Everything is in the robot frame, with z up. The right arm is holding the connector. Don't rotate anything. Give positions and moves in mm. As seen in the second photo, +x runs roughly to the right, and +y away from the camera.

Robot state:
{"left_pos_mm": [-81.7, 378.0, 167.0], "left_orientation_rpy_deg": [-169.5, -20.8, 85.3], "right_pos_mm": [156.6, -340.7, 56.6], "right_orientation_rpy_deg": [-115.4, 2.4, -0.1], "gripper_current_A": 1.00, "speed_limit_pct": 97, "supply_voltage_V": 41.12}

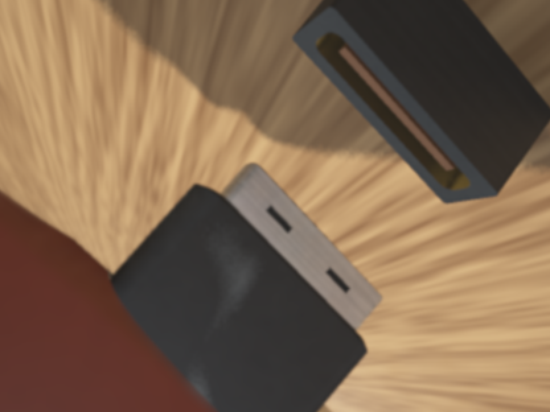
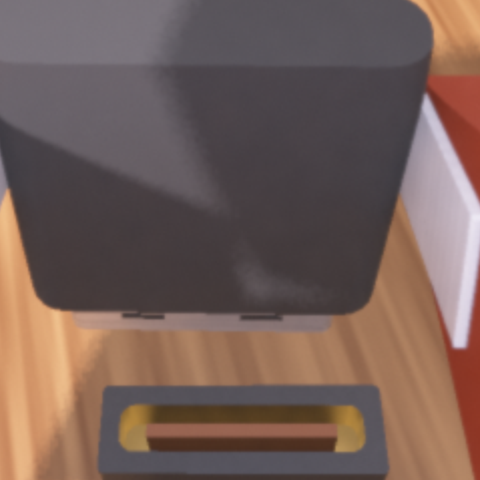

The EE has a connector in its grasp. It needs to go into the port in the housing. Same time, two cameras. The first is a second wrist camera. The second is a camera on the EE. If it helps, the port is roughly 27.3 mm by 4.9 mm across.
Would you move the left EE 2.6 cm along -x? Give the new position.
[-107.7, 378.0, 167.0]
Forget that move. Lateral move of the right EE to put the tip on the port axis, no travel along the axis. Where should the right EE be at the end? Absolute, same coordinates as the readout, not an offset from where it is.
[160.4, -347.3, 56.6]
